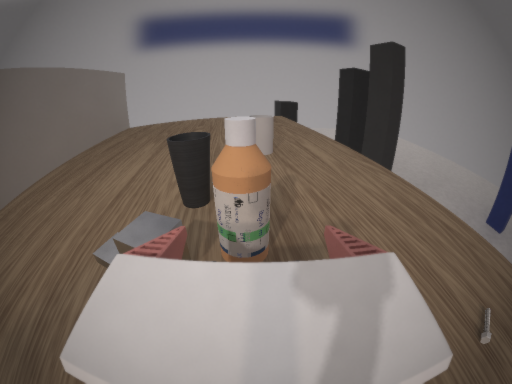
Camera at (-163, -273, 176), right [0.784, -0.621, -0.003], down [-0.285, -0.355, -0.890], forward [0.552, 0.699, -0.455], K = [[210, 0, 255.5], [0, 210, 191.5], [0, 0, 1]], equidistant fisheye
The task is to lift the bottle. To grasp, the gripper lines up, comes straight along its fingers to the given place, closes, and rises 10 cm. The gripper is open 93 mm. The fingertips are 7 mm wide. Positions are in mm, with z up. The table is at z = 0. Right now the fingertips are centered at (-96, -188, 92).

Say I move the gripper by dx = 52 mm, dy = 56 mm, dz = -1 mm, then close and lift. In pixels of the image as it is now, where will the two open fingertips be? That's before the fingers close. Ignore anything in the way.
(214, 184) and (308, 183)

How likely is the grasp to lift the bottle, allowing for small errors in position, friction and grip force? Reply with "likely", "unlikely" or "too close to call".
too close to call

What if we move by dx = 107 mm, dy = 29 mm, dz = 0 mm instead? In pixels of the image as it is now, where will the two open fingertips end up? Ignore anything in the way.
(274, 177) and (357, 178)

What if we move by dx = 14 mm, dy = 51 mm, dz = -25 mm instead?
(184, 219) and (283, 220)
